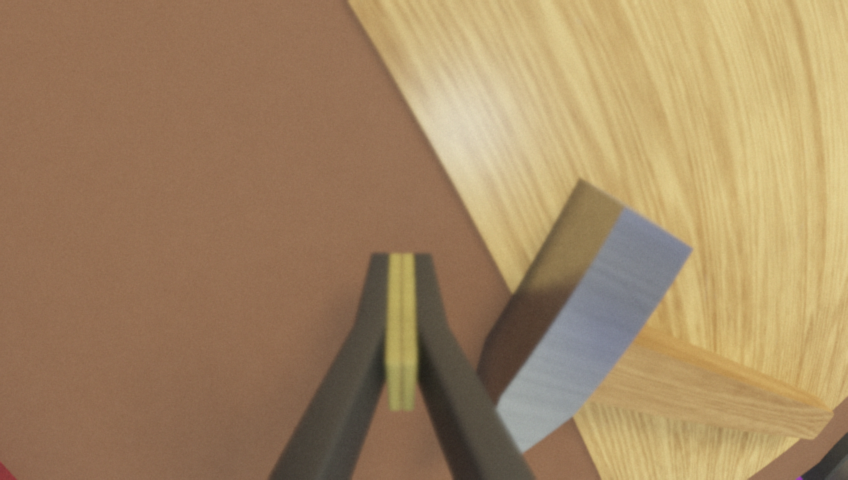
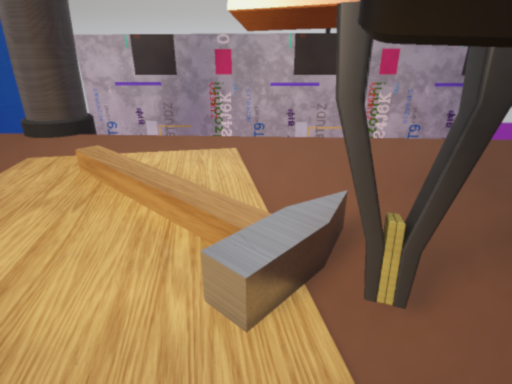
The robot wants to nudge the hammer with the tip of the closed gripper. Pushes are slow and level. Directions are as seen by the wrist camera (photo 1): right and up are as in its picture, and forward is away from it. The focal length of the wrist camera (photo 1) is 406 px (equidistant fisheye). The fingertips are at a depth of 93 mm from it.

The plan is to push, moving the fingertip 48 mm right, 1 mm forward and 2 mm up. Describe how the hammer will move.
It slides, and turns clockwise by about 10° (seen from above).

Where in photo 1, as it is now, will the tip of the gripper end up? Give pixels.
[596, 268]

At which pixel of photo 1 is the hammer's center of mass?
[601, 350]

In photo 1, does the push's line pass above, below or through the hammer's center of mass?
Above it
